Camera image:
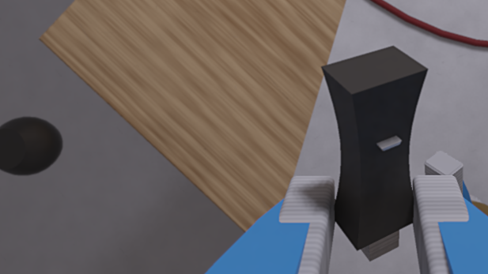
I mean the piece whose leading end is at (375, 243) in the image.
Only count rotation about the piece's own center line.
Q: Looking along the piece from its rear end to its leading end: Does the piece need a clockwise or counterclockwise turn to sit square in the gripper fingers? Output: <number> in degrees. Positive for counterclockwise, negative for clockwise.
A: -32
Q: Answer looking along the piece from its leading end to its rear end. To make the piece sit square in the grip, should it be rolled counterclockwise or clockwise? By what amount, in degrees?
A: Counterclockwise, 32 degrees
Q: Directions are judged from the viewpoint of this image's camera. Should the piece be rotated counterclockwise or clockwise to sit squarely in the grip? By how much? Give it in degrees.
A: Clockwise, 32 degrees
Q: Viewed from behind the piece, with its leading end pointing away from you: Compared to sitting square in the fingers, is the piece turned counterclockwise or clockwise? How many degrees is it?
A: Counterclockwise, 32 degrees
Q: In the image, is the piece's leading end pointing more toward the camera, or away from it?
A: Away
